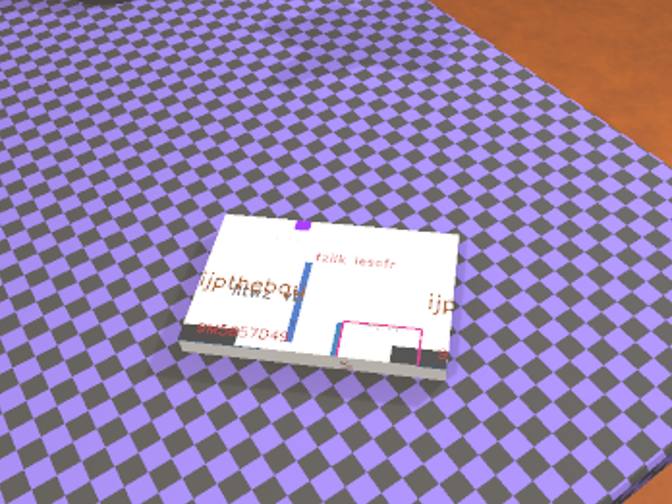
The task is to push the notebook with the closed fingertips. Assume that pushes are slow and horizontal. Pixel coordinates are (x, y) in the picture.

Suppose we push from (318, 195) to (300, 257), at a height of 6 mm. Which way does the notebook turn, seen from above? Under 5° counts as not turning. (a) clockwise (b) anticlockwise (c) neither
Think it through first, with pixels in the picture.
In the picture, it goes mostly down.
The center of mass is at (326, 290).
The push's line passes left of the center of mass.
Pushing down, left of the center of mass, turns it counterclockwise.
Answer: b
